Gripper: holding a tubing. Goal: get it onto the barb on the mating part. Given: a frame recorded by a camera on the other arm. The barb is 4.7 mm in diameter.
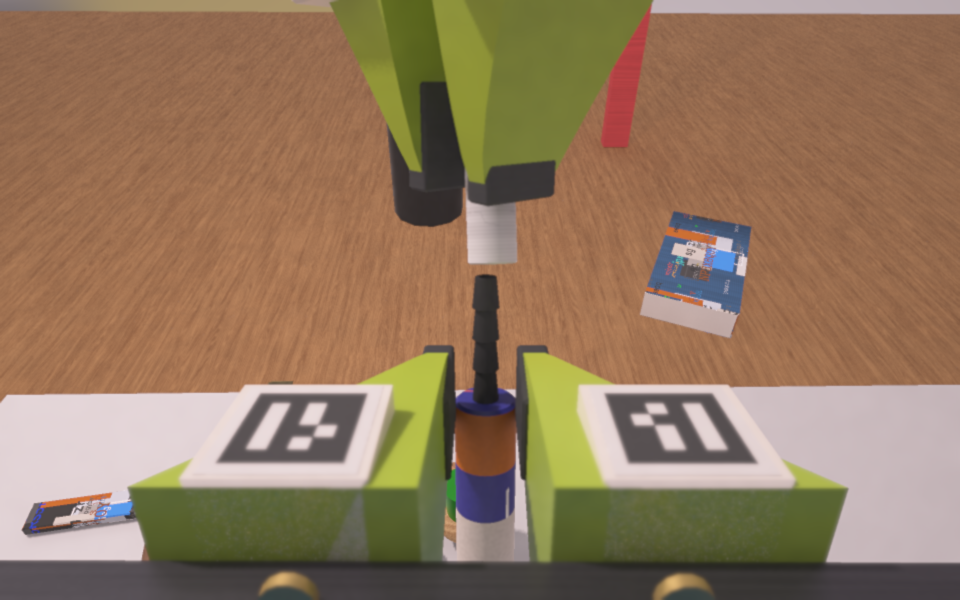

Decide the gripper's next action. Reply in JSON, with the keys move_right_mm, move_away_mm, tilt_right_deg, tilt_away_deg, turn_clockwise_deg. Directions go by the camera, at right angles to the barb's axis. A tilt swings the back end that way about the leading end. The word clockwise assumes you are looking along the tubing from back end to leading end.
{"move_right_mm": -1.1, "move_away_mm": -0.9, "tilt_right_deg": 2, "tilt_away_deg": -11, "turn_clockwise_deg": 0}
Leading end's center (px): x=492, y=263
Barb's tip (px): x=485, y=276
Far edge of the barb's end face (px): x=486, y=274
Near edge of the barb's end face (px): x=485, y=279
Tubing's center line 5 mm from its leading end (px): x=491, y=233
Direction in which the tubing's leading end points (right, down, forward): [0.03, 0.99, 0.10]
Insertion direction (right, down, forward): [0.00, 0.96, 0.29]
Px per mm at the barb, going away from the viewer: 1.5
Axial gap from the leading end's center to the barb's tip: 2.1 mm
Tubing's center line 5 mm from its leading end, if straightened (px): x=492, y=233
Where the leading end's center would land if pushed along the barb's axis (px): x=492, y=275
